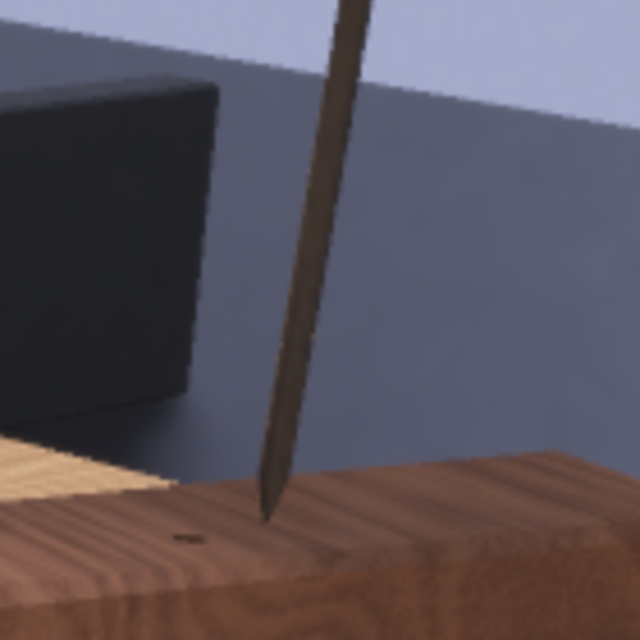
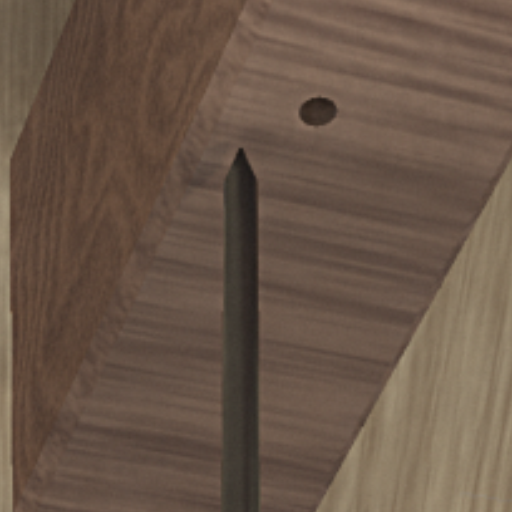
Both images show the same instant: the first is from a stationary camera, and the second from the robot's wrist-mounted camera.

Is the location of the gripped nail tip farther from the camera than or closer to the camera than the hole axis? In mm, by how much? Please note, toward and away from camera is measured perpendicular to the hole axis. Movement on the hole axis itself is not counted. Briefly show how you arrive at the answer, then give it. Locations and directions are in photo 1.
Photo 1: leading end at (265, 523), hole at (190, 538)
Photo 2: leading end at (240, 149), hole at (317, 111)
Let g be the gap along the axis, d the offset away from photo 1's camera, and s the offset to the right in photo 1
s ≈ 5.2 mm
In photo 1 it looks 1.4 mm out along the axis: 0.97 g + 0.24 d = 1.4
In photo 2 it looks 1.7 mm out along the axis: 0.67 g + 0.67 d + 0.32 s = 1.7
Solving: g = 1.9 mm, d = -1.8 mm
Final answer: Closer, 1.8 mm
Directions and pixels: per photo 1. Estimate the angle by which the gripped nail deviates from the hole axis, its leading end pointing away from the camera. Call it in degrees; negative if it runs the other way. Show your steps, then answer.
If it were straight, the gripped nail would be seen about 77° from end-on
It's seen about 73° from end-on
Its tail end leans 77 - 73 = 4° closer to the camera, so its leading end points farther from the camera
Final answer: 4
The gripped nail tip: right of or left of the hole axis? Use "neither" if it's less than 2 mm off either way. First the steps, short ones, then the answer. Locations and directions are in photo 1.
Leading end at (265, 523), hole at (190, 538)
Gap along the axis ≈ 1.9 mm
Pushed straight in, it lands at (262, 550)
Its miss has a component of 72.7 px right
Scale that way ≈ 14.06 px/mm
Offset = 72.7 / 14.06 = 5.2 mm
Final answer: Right
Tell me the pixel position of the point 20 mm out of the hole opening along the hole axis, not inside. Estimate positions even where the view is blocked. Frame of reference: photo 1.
(221, 249)
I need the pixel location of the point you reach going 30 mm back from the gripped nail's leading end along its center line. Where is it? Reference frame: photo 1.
(341, 82)
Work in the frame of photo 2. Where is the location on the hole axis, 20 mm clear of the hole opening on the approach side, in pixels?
(352, 330)
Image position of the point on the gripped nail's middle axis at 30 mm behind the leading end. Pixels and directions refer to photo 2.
(240, 498)
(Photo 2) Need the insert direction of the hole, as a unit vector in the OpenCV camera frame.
[-0.08, -0.58, 0.81]
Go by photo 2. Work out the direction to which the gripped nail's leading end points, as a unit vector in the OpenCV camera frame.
[0.00, -0.57, 0.82]
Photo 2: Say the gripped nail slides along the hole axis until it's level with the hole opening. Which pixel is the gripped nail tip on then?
(238, 130)
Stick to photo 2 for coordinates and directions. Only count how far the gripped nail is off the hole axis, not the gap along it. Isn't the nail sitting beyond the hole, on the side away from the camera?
Yes
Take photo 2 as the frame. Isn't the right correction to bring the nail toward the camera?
Yes
